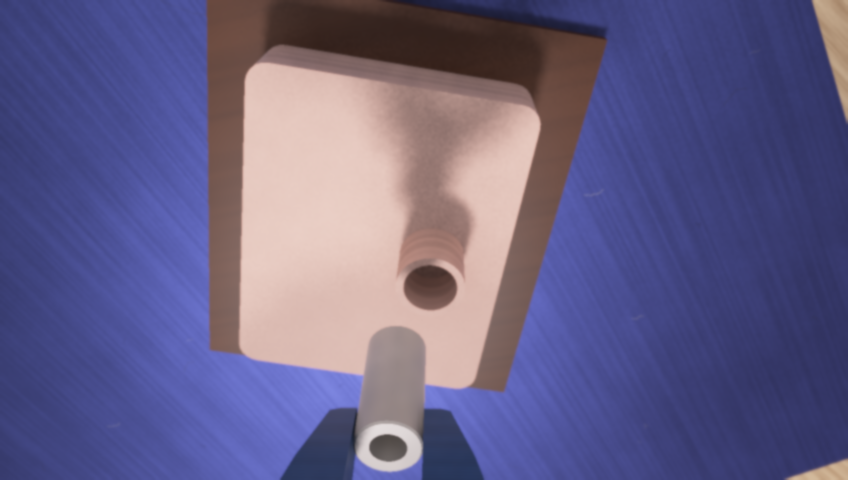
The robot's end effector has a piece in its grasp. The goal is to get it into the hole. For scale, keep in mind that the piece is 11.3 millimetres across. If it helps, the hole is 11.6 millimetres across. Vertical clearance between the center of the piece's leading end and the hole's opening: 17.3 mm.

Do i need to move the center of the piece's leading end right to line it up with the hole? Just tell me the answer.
Yes
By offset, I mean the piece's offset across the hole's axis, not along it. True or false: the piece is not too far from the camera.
False
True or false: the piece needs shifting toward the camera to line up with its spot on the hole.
True
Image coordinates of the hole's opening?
[430, 288]
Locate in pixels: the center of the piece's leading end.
[396, 349]
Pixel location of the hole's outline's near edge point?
[432, 265]
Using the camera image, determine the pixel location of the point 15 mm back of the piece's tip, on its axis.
[392, 404]
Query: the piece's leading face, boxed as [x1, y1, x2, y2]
[367, 325, 426, 371]
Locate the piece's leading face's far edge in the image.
[395, 371]
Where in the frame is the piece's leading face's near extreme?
[398, 325]
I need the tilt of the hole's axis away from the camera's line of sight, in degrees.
33.5 degrees
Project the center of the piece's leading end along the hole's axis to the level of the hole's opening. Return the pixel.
[402, 298]
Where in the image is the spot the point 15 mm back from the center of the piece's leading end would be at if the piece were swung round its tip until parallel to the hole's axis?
[391, 404]
